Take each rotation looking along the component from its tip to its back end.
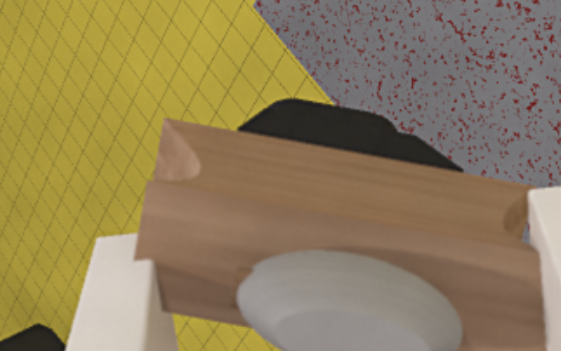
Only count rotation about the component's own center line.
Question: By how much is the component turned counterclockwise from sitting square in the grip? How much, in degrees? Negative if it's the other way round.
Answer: 18

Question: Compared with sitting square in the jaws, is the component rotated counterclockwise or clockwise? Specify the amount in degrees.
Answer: Counterclockwise, 18°

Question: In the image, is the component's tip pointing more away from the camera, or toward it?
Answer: Away
